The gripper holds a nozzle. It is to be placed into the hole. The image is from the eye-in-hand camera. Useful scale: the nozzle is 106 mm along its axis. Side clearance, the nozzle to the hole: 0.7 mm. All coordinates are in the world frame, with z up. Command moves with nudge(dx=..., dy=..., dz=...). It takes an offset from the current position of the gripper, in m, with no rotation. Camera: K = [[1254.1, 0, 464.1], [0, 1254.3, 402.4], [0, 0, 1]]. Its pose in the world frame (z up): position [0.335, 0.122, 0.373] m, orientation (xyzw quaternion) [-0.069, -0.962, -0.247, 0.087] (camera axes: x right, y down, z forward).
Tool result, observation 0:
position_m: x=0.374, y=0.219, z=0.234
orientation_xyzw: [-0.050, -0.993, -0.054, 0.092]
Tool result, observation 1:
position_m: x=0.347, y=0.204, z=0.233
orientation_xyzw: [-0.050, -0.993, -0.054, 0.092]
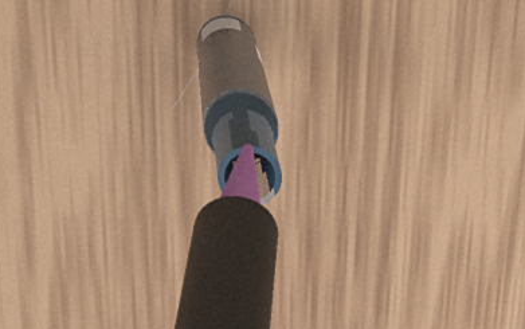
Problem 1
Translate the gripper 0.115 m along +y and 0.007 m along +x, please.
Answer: nudge(dx=0.007, dy=0.115, dz=0.000)

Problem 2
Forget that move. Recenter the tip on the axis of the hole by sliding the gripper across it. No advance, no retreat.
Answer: nudge(dx=0.001, dy=0.015, dz=0.000)

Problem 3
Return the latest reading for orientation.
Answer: [-0.050, -0.993, -0.054, 0.092]
